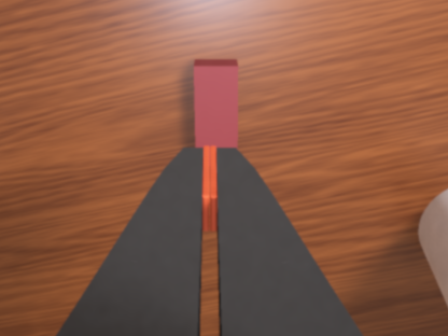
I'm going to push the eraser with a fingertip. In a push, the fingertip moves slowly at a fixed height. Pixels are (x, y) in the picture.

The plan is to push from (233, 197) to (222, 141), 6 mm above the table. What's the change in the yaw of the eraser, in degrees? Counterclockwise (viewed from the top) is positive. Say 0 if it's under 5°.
0
